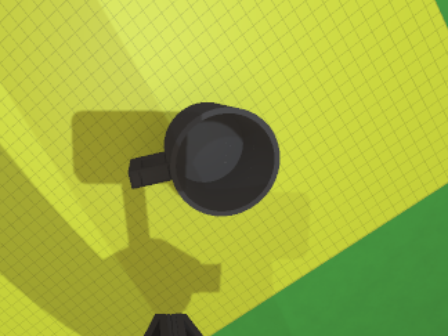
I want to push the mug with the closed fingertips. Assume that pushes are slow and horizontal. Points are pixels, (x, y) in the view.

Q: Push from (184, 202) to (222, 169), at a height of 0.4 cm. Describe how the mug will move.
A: It slides, and turns counterclockwise by about 45° (seen from above).
